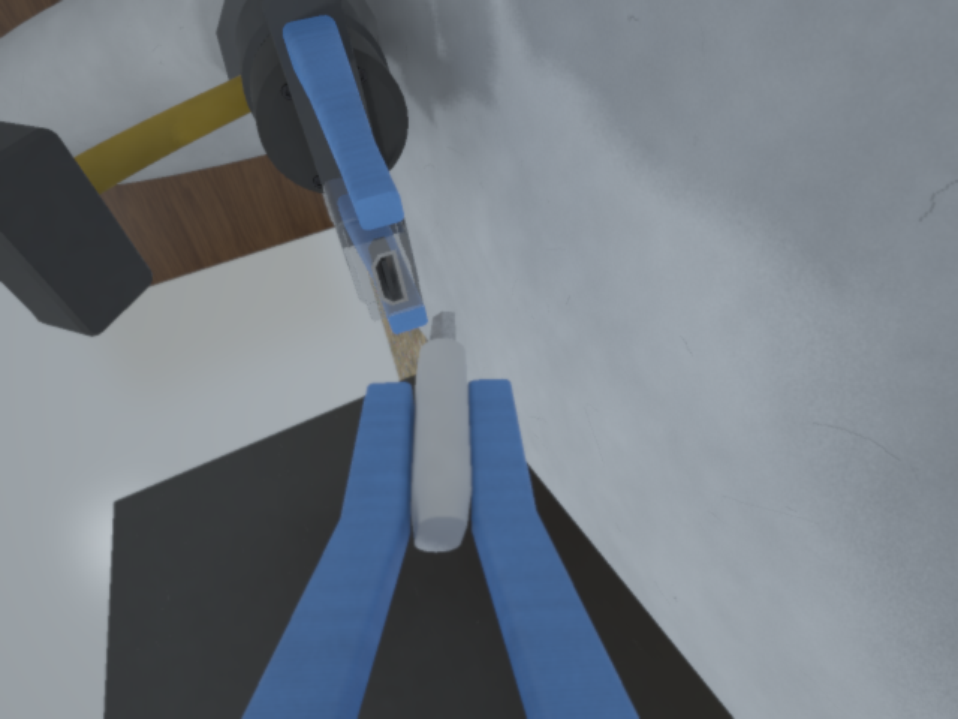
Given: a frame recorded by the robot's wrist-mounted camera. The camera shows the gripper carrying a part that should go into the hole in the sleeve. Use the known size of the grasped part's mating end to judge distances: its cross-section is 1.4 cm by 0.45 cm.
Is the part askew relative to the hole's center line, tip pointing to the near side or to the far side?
near side
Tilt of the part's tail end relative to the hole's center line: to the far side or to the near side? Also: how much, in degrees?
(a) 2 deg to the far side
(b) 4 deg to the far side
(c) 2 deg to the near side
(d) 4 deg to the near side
a
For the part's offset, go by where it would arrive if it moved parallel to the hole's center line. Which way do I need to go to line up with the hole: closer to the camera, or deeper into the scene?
Deeper into the scene.
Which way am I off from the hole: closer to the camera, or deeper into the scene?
Closer to the camera.
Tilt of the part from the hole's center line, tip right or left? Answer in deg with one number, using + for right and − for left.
+18
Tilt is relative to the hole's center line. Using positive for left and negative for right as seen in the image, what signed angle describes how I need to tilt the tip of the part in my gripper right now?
18°
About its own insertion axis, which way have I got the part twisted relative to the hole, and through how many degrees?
Clockwise, through 15 degrees.
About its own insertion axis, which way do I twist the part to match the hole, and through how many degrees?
Counterclockwise, through 15 degrees.
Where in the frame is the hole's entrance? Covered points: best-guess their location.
[389, 279]
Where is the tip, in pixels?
[440, 333]
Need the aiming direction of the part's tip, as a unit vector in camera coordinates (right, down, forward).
[-0.05, -0.77, 0.64]
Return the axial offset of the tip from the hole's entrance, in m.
0.0295 m
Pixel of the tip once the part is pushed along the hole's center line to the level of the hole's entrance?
[407, 260]
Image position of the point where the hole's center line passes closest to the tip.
[419, 354]
